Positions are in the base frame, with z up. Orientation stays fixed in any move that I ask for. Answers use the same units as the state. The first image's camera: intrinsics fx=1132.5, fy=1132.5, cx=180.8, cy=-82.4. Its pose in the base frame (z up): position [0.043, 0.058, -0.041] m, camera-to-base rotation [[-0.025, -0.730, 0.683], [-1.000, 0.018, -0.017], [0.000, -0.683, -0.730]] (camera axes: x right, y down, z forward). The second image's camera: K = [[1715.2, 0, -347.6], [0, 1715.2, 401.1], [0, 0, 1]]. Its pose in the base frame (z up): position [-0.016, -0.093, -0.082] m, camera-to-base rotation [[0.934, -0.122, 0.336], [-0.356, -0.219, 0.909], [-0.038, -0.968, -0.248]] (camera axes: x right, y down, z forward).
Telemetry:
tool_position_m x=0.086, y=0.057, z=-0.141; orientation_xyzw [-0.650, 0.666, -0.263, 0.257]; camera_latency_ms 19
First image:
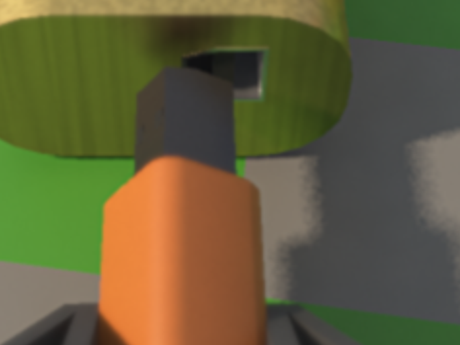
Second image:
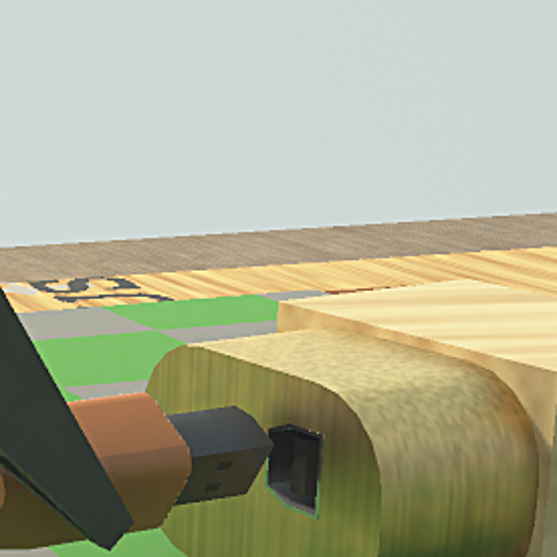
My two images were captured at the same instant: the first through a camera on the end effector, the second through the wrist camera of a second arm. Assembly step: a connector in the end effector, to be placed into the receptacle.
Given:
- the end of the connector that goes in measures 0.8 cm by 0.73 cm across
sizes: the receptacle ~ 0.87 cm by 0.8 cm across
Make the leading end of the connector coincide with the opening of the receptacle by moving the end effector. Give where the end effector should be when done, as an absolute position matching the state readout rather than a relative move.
x=0.089, y=0.052, z=-0.143
